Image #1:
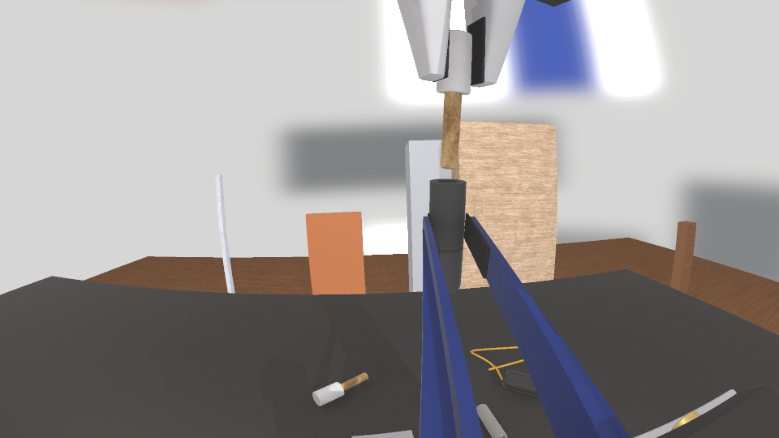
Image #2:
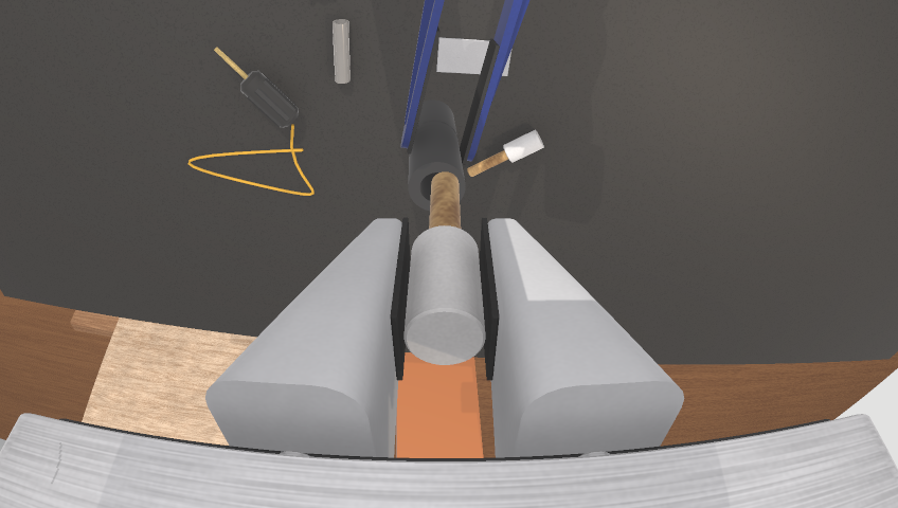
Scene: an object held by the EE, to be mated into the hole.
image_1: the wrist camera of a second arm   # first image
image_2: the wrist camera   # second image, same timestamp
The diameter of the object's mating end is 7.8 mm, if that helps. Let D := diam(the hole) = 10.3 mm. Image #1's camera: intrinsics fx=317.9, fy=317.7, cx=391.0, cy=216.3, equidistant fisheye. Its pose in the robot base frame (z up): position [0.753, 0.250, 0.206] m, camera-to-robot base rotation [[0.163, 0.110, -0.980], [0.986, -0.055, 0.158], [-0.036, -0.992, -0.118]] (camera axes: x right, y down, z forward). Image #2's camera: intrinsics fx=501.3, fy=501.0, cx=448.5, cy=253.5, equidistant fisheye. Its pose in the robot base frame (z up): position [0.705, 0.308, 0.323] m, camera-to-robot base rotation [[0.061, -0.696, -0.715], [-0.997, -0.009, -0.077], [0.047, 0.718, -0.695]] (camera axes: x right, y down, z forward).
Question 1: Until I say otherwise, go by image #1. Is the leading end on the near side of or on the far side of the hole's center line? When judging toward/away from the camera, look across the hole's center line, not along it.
Near side

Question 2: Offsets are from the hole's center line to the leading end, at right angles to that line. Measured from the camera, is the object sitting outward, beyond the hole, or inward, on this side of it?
Inward

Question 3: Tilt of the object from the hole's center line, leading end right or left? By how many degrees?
3.3° left
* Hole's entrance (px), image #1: [448, 181]
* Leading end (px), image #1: [448, 168]
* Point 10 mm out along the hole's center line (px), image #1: [448, 160]
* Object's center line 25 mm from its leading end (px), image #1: [452, 112]
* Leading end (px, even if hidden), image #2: [445, 182]
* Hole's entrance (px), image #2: [436, 187]
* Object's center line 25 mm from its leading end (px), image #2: [444, 230]
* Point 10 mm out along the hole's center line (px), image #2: [438, 205]
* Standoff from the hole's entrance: 7 mm
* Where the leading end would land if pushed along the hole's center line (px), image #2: [443, 171]
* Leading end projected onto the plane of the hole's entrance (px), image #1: [448, 183]
